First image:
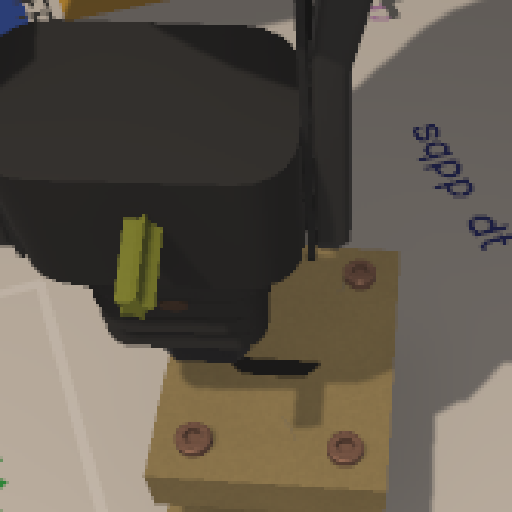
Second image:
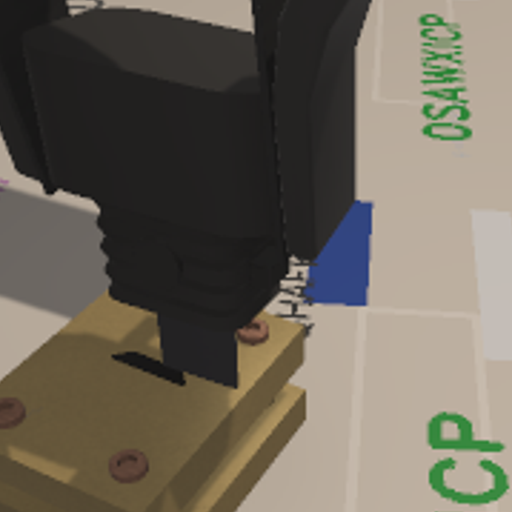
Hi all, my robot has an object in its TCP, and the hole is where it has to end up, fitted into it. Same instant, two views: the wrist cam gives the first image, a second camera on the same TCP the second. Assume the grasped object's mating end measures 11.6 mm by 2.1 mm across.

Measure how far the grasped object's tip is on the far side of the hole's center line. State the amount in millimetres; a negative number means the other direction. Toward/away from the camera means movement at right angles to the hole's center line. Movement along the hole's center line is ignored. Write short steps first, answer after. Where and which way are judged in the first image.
The first image: tip at (206, 355), hole at (273, 367)
The second image: tip at (204, 373), hole at (151, 366)
Let g be the gap along the axis, d the offset away from the first image's camera, and s the offset to the right in the first image
s ≈ -8.5 mm
In the first image it looks 2.3 mm out along the axis: 0.63 g + 0.77 d + 0.05 s = 2.3
In the second image it looks -2.2 mm out along the axis: 0.76 g - 0.57 d + 0.31 s = -2.2
Solving: g = 2.0 mm, d = 1.9 mm
So: 1.9

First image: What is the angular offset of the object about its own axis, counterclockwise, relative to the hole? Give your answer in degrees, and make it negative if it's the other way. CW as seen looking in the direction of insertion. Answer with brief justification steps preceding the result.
Across its tip, its midline runs from (165, 354) to (247, 356)
Matched to the hole, that would run from (165, 352) to (247, 358)
So it's rolled about 3° counterclockwise
So: 3

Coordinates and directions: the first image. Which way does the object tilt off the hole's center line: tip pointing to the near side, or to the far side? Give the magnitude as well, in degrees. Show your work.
If it were straight, the object would be seen about 41° from end-on
It's seen about 34° from end-on
Its top leans 41 - 34 = 7° to the near side, so its tip points to the far side
So: far side, 7°

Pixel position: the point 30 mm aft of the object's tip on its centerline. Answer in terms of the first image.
(161, 181)

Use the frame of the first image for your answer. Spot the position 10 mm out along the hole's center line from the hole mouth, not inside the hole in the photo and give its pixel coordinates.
(267, 314)

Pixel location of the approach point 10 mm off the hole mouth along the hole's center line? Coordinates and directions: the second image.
(138, 307)

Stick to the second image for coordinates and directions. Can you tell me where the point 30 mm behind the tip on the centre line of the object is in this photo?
(185, 143)

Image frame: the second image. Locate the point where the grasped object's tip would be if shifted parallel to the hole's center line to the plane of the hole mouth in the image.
(205, 385)

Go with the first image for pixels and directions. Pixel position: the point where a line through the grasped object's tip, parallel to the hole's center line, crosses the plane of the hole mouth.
(209, 365)
